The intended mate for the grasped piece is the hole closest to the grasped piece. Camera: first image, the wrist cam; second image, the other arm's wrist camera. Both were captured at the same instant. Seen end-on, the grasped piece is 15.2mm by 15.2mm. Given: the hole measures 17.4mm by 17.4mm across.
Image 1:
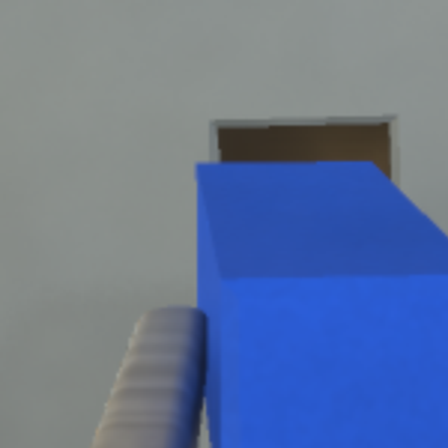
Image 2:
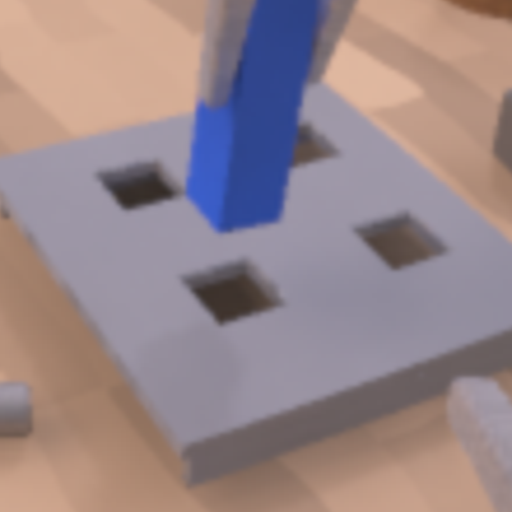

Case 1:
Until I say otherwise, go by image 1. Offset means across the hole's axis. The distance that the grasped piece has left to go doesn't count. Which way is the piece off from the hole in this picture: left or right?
left

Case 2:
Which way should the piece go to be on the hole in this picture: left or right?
right

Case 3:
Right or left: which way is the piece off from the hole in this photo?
It's off to the left.

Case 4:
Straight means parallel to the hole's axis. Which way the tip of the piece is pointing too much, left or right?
It points too much to the left.
